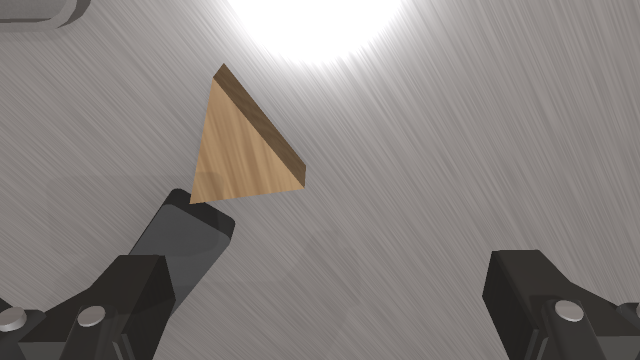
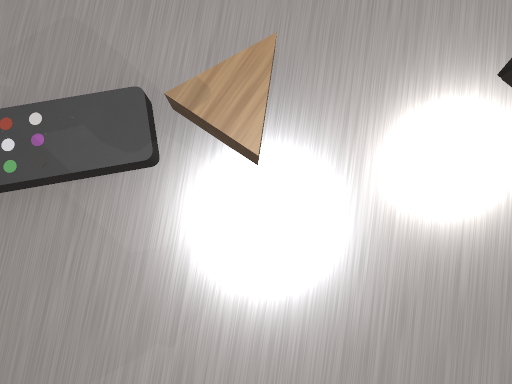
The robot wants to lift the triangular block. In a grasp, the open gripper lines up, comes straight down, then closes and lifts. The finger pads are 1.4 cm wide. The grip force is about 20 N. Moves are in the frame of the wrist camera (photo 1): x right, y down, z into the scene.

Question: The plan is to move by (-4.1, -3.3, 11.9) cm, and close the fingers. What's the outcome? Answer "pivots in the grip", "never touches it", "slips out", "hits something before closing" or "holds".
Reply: holds

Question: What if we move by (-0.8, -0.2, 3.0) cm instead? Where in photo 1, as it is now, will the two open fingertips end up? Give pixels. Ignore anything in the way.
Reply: (178, 249) and (421, 246)

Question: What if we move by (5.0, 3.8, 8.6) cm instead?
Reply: (354, 321) and (526, 319)
